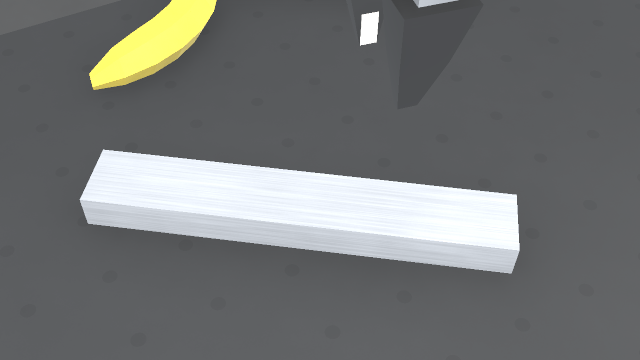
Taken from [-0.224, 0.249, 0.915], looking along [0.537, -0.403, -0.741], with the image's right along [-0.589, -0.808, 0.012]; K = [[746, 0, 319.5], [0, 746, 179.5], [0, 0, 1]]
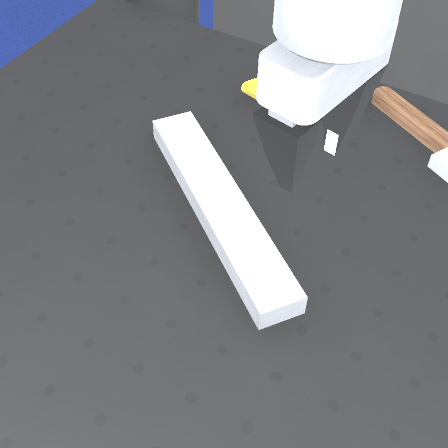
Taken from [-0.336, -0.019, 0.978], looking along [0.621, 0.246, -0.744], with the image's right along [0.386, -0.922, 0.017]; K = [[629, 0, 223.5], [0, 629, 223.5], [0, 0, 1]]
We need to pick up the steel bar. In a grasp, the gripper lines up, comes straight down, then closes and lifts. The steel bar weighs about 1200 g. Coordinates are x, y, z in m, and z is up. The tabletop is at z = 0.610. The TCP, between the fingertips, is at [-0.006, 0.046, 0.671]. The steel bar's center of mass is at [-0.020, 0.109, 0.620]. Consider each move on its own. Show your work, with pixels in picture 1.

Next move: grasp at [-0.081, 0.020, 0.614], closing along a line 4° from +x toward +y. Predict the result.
Open fingertips: [471, 186] and [541, 241]
Their height above the table: 0.004 m
Way in: clear.
The fingers overlap it by 0.015 m from their tips.
They meet a corner or a slope.
That's too steep for friction to hold.
Answer: It slips out as the fingers close.

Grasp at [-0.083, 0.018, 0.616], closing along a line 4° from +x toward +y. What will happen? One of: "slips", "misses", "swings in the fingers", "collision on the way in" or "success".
Open fingertips: [477, 183] and [547, 238]
Their height above the table: 0.006 m
Way in: clear.
The fingers overlap it by 0.013 m from their tips.
They meet a corner or a slope.
That's too steep for friction to hold.
Answer: slips

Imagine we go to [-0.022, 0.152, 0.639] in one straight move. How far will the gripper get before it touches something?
Path of the gripper's tip: [384, 71] to [227, 225]
Height above the table: 0.061 m to 0.029 m
Nothing is in the way.
Answer: All the way
